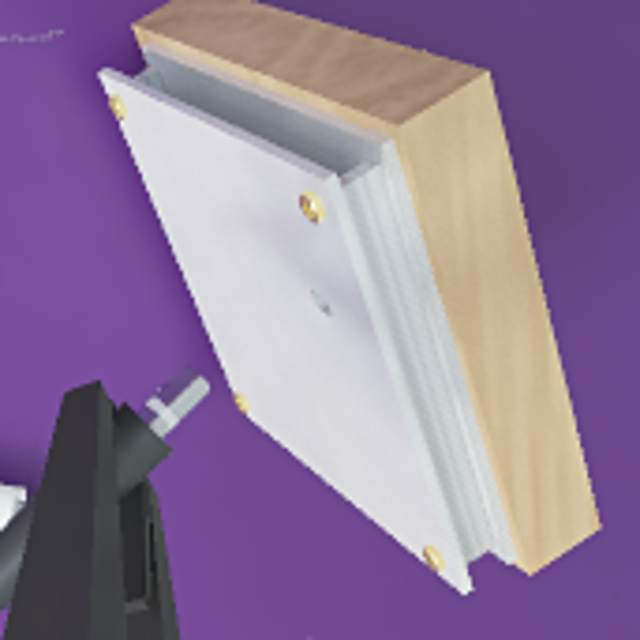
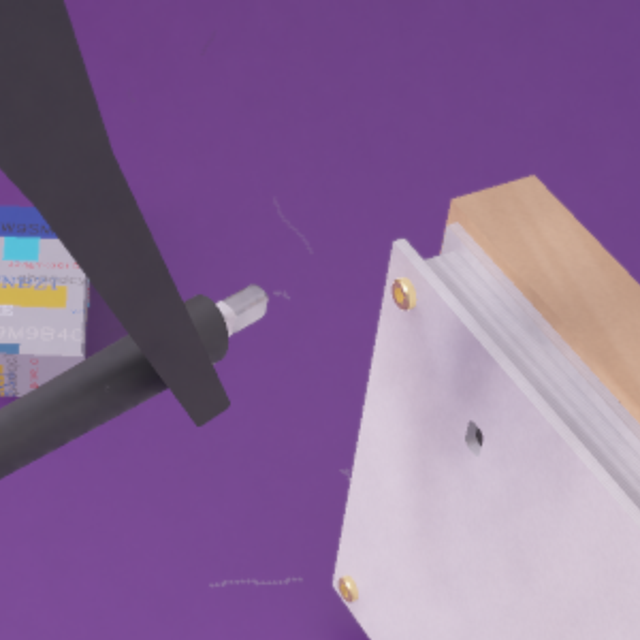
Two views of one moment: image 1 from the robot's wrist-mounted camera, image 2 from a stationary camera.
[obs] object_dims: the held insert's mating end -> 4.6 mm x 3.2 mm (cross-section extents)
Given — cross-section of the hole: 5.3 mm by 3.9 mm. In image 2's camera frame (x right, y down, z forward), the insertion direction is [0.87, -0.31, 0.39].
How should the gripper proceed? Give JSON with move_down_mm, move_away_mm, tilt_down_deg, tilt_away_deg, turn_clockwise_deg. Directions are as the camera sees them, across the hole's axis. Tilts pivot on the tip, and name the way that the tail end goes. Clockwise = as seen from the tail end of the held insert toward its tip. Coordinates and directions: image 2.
{"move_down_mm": 27.7, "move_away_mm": 8.3, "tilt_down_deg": -11, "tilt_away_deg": 10, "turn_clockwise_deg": -4}

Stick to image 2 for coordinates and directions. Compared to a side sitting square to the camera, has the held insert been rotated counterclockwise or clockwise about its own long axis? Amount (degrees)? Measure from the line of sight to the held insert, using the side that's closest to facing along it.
Hard to tell from this view: probably between 21 degrees counterclockwise and 50 degrees counterclockwise. I'd look again from closer, or from another side.

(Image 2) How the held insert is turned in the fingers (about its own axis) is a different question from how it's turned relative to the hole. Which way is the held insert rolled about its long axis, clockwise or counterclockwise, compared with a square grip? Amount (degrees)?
Can't tell exactly from this view: probably between 27 degrees clockwise and 2 degrees counterclockwise. A closer look or another angle would help.
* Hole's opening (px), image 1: (321, 303)
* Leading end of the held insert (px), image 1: (199, 376)
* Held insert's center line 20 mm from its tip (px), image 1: (91, 482)
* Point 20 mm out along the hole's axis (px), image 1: (214, 370)
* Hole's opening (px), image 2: (474, 438)
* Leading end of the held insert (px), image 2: (259, 299)
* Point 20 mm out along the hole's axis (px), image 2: (356, 481)
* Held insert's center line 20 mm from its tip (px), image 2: (145, 363)
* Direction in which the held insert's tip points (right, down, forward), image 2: [0.72, -0.47, 0.52]
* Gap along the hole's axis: 29.0 mm
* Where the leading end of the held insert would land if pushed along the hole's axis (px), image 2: (441, 243)
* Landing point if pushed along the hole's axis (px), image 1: (378, 264)
